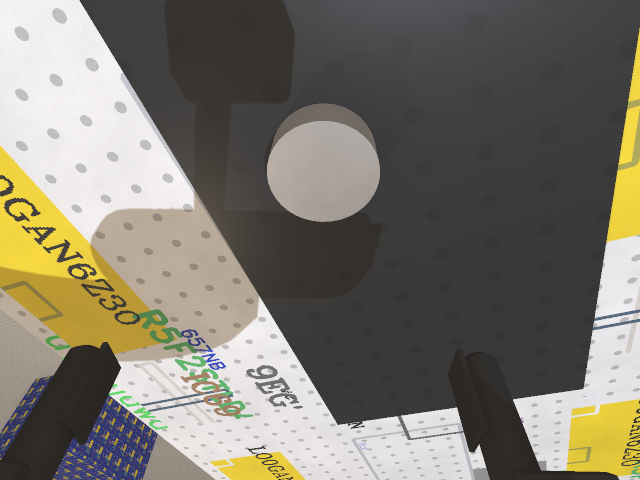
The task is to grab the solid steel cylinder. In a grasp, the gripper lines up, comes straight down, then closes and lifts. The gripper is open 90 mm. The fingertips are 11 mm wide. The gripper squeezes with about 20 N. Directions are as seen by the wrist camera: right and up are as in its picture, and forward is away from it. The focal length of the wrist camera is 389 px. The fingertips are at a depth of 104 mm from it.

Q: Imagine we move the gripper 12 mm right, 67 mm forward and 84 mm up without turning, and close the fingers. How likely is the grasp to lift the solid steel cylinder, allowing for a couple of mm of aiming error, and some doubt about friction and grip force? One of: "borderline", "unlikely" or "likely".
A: borderline

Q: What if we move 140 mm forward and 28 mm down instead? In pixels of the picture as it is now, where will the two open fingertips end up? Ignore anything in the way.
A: [232, 334] and [376, 336]

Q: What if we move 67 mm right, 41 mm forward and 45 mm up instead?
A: [353, 201] and [594, 204]

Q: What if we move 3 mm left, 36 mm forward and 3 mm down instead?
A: [159, 332] and [408, 337]

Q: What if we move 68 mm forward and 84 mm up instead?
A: [196, 118] and [399, 121]

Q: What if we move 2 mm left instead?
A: [108, 354] and [444, 360]

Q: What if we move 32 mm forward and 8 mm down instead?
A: [162, 351] and [420, 356]

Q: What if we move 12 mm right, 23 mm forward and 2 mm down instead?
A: [189, 340] and [465, 345]

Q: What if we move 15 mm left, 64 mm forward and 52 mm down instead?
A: [158, 431] and [367, 435]
